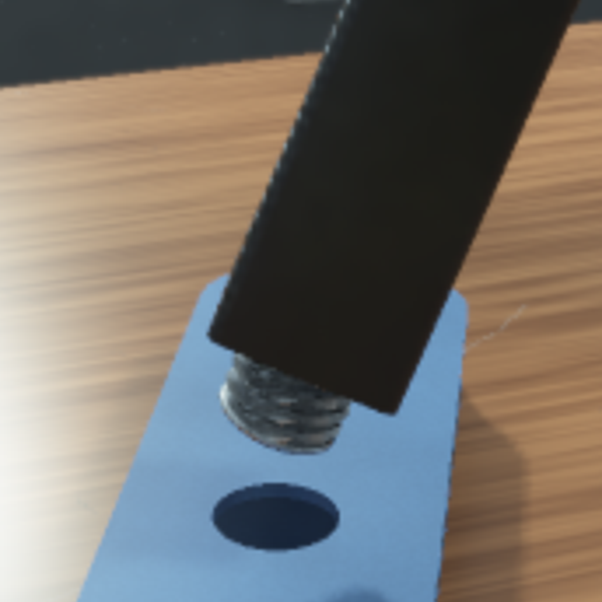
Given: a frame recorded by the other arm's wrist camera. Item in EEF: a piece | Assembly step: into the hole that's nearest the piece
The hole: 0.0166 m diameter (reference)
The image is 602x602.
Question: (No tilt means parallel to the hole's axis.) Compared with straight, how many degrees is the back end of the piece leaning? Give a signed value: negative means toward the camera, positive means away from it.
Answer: -2°
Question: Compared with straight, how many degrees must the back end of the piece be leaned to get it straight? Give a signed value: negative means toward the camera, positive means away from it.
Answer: +2°
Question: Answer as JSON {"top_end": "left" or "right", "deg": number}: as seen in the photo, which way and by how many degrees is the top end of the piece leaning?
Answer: {"top_end": "right", "deg": 20}
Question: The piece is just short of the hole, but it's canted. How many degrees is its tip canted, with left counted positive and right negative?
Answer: +20°
